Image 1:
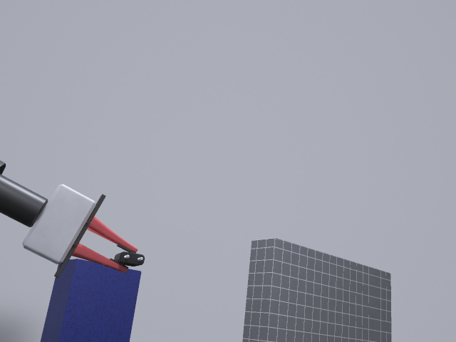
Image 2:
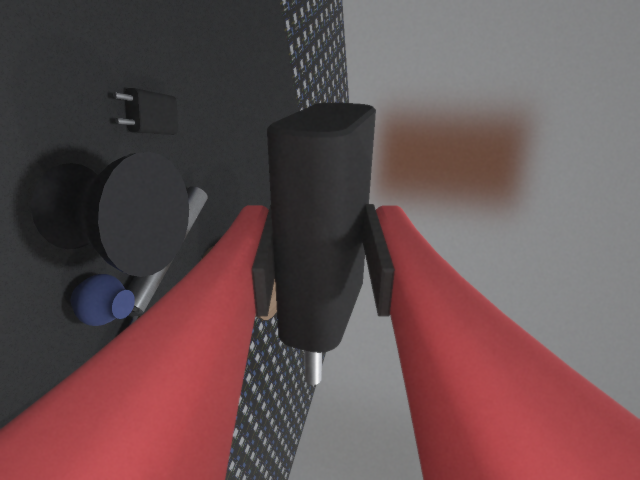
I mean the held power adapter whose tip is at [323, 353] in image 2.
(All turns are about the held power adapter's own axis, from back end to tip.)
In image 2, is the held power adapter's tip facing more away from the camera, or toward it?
Away

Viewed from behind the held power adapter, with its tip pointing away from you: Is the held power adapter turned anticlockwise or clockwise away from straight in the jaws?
Clockwise
